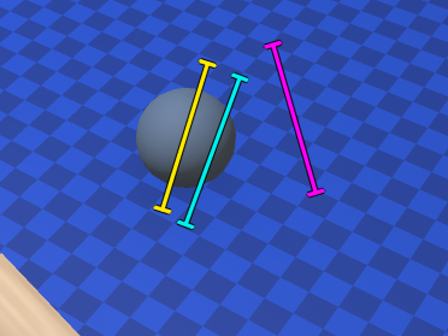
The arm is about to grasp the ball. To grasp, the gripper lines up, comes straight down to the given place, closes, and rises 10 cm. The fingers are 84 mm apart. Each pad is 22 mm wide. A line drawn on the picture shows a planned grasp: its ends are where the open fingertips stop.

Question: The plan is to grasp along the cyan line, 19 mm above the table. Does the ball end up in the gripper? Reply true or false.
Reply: true
